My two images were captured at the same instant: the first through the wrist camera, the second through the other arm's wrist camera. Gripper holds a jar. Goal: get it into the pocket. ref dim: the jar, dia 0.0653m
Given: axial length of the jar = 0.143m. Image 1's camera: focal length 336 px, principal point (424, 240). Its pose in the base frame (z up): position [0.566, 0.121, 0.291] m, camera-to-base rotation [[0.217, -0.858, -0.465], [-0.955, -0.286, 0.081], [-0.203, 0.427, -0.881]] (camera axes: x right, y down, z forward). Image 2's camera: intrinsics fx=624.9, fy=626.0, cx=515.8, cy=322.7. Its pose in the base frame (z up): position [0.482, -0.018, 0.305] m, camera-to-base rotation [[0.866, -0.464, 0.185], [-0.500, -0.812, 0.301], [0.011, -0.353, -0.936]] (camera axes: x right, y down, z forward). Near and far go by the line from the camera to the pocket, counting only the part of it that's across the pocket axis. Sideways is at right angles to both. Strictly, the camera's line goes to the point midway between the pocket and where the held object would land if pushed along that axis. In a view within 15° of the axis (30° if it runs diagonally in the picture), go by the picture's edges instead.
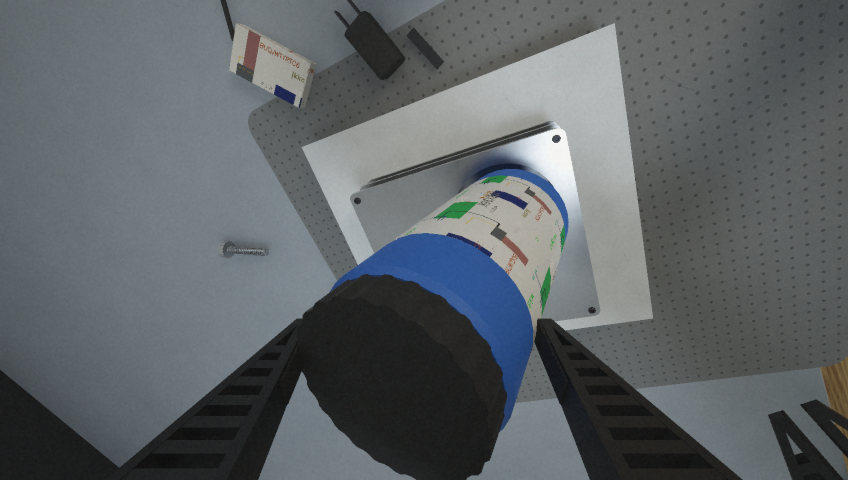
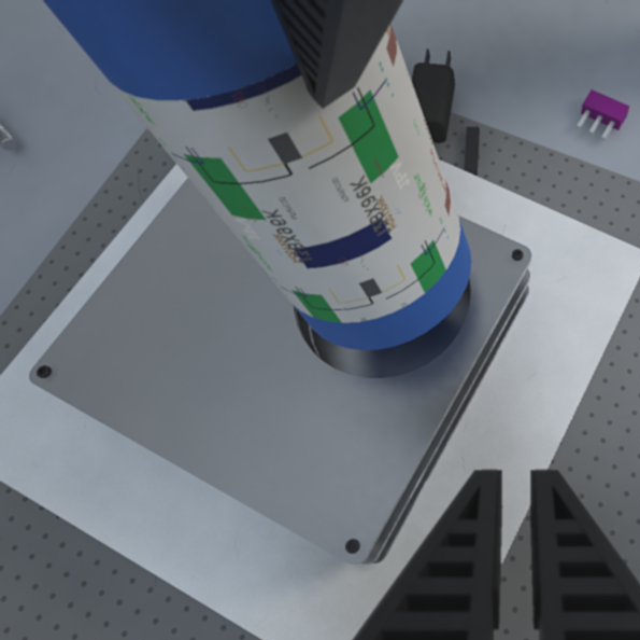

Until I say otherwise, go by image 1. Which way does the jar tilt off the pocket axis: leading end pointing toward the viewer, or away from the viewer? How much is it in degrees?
3.2° away

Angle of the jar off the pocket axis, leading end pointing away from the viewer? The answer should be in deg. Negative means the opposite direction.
+3.2

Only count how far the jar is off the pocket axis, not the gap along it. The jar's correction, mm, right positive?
-3.9 mm

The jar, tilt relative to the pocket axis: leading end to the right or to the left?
right

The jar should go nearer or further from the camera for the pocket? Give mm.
Further, 2.7 mm.

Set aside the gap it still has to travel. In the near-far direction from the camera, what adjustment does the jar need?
Move it farther from the camera.
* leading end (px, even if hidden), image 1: (511, 221)
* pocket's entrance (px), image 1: (505, 216)
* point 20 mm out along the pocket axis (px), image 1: (505, 228)
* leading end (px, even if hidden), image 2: (386, 276)
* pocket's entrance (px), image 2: (382, 293)
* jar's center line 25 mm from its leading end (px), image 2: (362, 232)
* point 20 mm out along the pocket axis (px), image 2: (372, 271)
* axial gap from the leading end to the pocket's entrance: 16.2 mm
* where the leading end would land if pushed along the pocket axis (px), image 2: (394, 293)
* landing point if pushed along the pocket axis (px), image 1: (510, 212)
